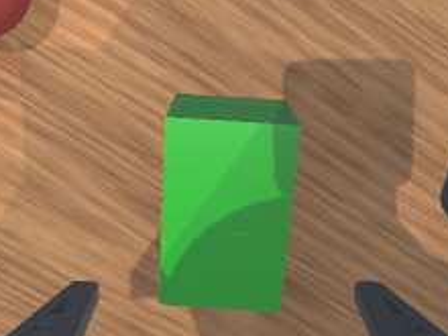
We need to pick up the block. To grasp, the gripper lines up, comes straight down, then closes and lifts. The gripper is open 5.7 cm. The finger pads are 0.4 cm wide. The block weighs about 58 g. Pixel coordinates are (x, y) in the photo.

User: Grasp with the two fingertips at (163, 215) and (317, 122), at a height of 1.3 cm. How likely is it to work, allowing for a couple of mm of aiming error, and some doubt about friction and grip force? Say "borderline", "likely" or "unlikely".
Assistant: borderline
